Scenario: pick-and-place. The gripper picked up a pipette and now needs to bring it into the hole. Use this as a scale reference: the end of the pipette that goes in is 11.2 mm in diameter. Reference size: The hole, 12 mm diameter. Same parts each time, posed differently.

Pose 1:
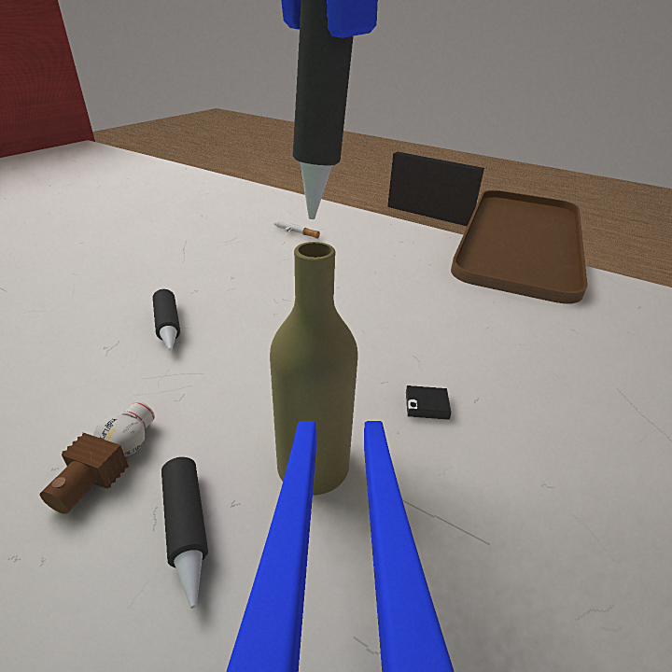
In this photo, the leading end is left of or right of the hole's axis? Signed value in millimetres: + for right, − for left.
-1.2
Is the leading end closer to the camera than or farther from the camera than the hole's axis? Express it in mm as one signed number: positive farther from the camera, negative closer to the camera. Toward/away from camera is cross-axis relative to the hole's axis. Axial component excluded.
+4.5
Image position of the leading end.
(311, 218)
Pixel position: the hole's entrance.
(314, 249)

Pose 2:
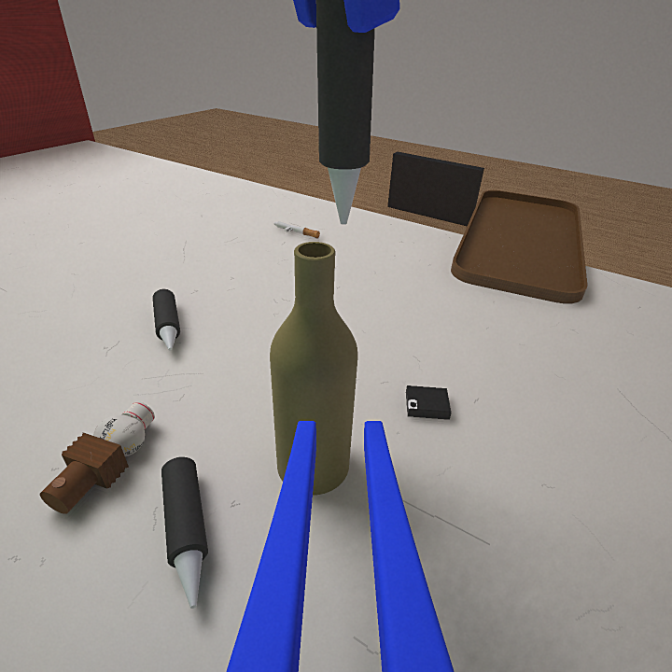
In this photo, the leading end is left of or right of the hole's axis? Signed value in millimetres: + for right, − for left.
+9.9
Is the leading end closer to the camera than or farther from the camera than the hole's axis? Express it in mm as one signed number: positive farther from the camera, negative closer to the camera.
-3.4
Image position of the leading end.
(343, 223)
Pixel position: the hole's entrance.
(314, 249)

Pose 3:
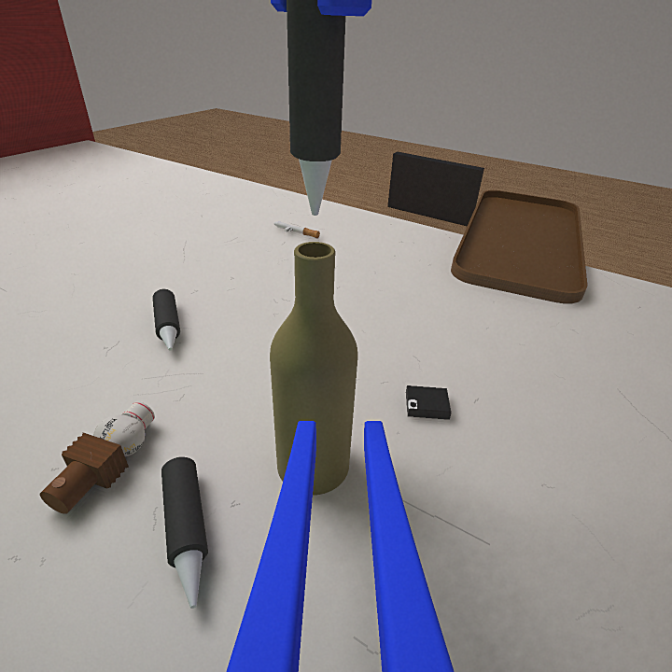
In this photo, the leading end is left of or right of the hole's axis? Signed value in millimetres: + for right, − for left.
0.0
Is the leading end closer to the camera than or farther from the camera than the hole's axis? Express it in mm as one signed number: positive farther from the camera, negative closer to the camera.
0.0
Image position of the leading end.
(315, 214)
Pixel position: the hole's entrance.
(314, 249)

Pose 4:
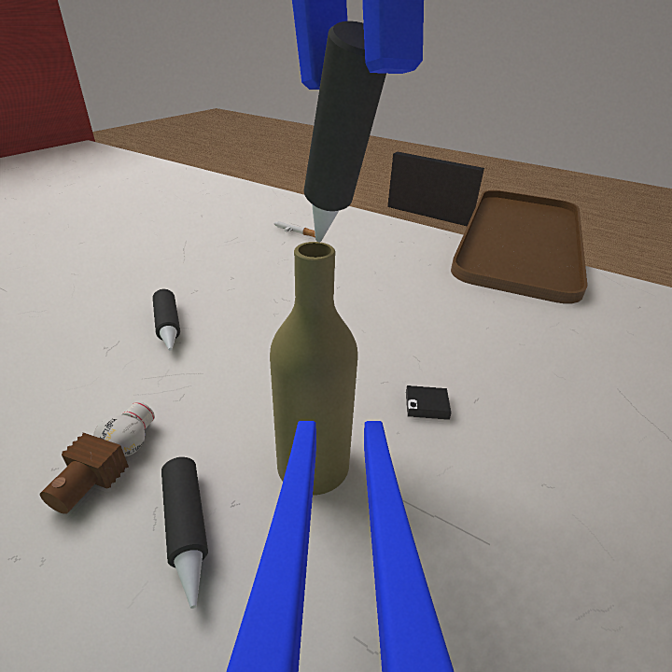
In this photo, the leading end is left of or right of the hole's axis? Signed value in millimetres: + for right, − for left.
+1.4
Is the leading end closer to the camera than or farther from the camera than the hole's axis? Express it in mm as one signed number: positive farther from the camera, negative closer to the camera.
+1.0
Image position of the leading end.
(318, 239)
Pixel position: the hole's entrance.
(314, 249)

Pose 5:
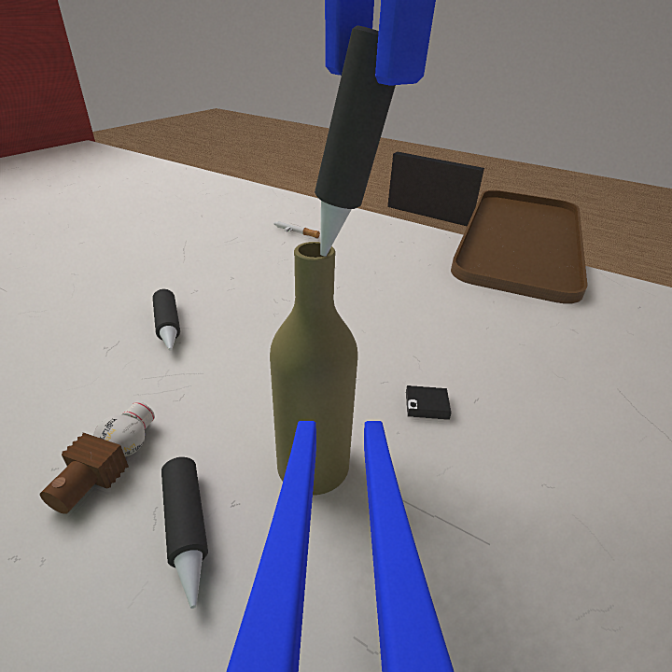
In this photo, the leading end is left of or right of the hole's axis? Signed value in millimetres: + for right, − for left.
+3.1
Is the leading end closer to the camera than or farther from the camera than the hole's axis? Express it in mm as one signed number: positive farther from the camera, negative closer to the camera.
-4.6
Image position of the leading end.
(323, 254)
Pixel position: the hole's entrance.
(314, 249)

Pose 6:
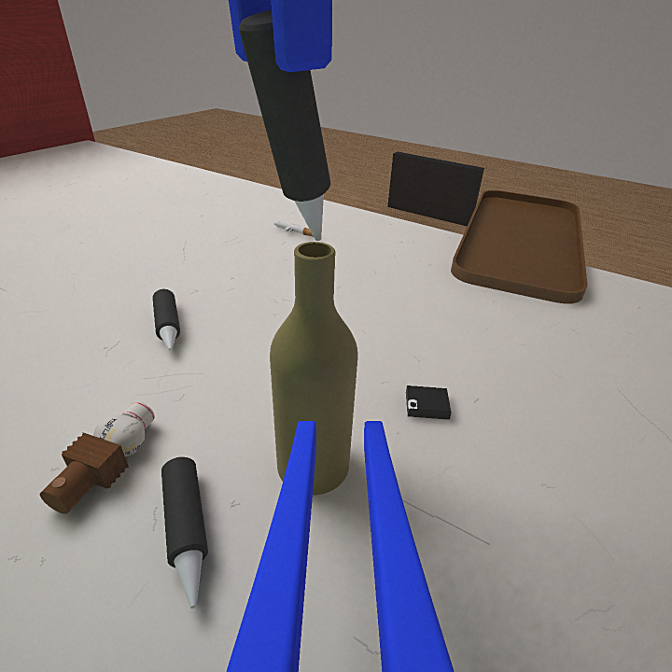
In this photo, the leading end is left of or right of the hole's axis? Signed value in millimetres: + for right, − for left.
+1.2
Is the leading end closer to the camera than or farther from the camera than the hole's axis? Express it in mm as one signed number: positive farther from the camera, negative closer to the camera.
+0.7
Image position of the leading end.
(318, 239)
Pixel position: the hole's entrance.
(314, 249)

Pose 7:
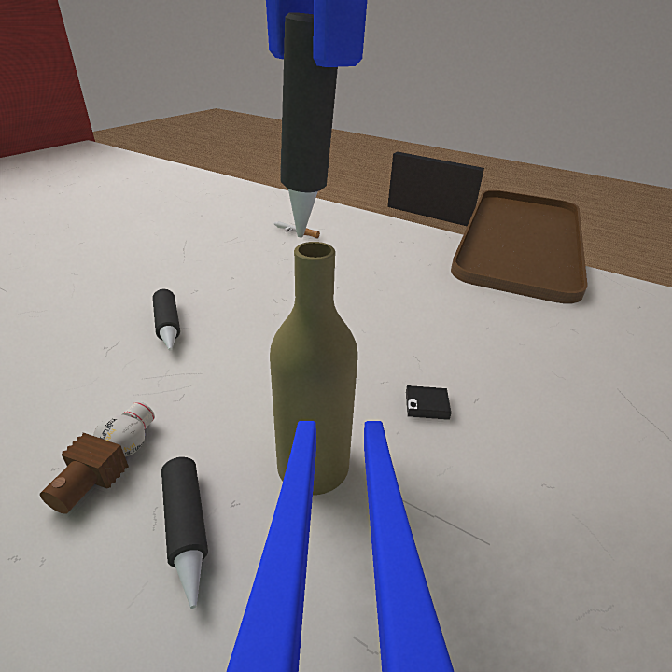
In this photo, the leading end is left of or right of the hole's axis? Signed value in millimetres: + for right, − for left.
-5.3
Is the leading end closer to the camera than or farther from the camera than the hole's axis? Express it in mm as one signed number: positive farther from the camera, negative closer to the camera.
+7.4
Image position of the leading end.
(300, 236)
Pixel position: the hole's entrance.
(314, 249)

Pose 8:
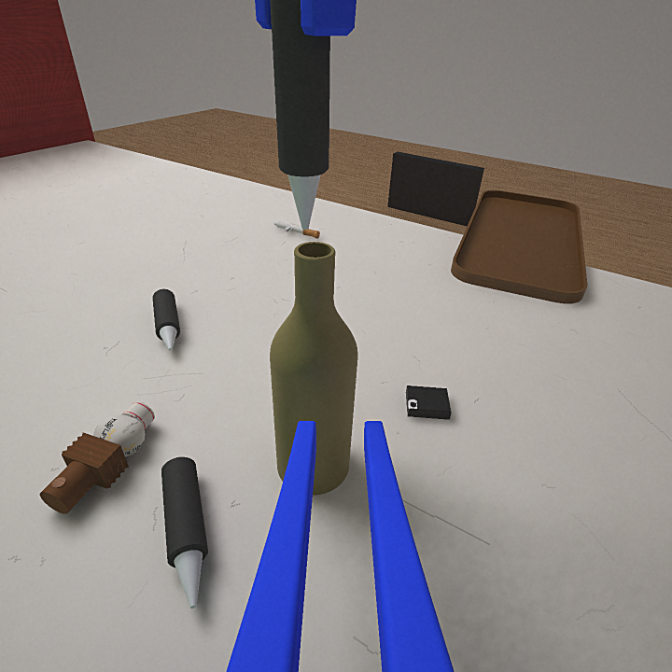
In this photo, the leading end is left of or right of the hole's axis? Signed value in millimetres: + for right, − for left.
-3.4
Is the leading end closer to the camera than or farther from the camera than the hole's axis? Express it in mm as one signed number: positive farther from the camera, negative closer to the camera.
-2.4
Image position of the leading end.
(305, 228)
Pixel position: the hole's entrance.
(314, 249)
